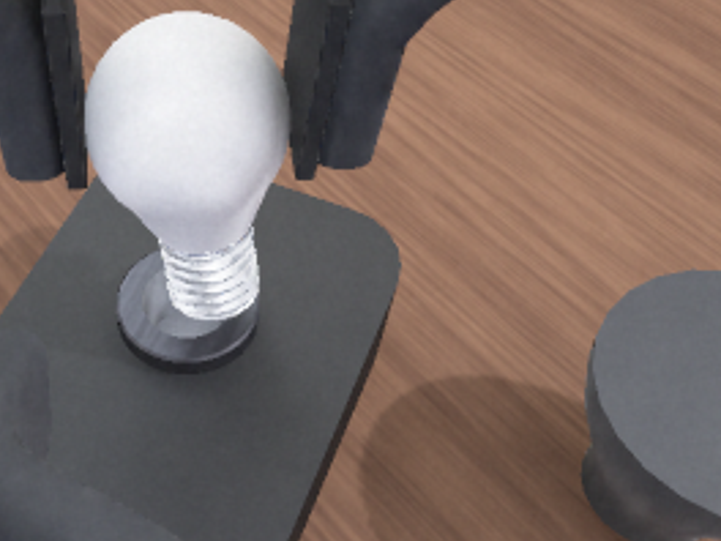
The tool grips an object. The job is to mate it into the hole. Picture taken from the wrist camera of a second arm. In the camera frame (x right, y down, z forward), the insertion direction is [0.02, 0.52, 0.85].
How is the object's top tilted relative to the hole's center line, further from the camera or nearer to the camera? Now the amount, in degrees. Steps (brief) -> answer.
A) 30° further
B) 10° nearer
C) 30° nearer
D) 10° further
Bottom at (215, 291)
30 mm back along its center line: (181, 90)
If it were straight, that would be at (216, 120)
The difference has a component of 35.9 px further from the camera
At about 6.72 px/mm, that's 35.9 / 6.72 = 5.3 mm
Its top leans asin(5.3 / 30) = 10° that way, so its bottom points nearer to the camera
=> D

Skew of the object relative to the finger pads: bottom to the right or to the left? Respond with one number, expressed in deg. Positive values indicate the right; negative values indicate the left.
8

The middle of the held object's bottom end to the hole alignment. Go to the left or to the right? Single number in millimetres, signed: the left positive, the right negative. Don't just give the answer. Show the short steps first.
Bottom at (215, 291), hole at (187, 299)
Gap along the axis ≈ 5.6 mm
Pushed straight in, it lands at (215, 315)
Its miss has a component of 27.1 px to the right
Scale that way ≈ 7.26 px/mm
Offset = 27.1 / 7.26 = 3.7 mm
=> 3.7

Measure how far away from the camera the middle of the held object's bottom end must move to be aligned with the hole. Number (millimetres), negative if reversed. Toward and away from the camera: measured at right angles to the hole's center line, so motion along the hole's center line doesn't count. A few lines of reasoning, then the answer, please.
Bottom at (215, 291), hole at (187, 299)
Gap along the axis ≈ 5.6 mm
Pushed straight in, it lands at (215, 315)
Its miss has a component of 16.6 px nearer to the camera
Scale that way ≈ 5.98 px/mm
Offset = 16.6 / 5.98 = 2.8 mm
=> 2.8

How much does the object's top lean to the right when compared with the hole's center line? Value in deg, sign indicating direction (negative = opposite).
-7

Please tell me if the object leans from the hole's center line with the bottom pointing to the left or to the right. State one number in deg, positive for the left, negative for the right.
-7
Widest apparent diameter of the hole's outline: 91 px
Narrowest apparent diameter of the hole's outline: 74 px
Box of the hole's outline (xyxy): [142, 263, 233, 337]
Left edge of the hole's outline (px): (142, 300)
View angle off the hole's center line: 35°
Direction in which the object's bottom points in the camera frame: [0.14, 0.66, 0.74]
